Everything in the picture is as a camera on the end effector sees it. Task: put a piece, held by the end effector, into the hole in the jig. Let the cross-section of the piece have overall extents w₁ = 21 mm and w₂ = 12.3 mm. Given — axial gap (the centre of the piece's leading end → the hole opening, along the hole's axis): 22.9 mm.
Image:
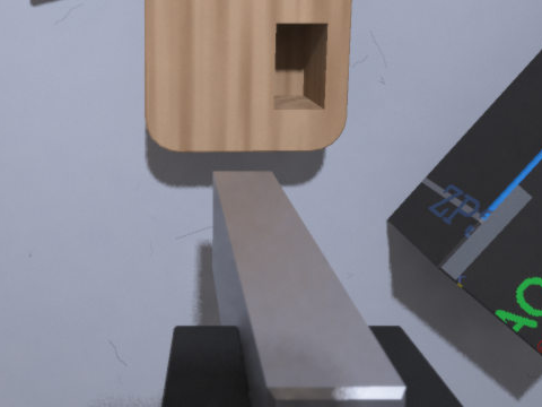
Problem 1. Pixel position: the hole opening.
(300, 66)
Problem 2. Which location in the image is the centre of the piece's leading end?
(241, 218)
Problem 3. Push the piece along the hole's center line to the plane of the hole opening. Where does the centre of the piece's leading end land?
(226, 182)
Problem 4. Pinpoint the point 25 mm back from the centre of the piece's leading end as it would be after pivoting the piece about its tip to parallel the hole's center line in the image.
(265, 278)
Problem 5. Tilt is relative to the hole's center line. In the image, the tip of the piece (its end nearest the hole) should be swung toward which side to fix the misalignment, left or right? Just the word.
left
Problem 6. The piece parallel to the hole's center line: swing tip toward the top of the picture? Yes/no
yes
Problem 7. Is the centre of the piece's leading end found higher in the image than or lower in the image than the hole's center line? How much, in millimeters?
lower, 29.5 mm
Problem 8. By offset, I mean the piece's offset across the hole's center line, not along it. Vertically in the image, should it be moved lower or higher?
Higher
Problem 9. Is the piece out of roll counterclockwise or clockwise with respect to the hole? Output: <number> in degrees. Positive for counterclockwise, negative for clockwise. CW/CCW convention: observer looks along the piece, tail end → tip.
0
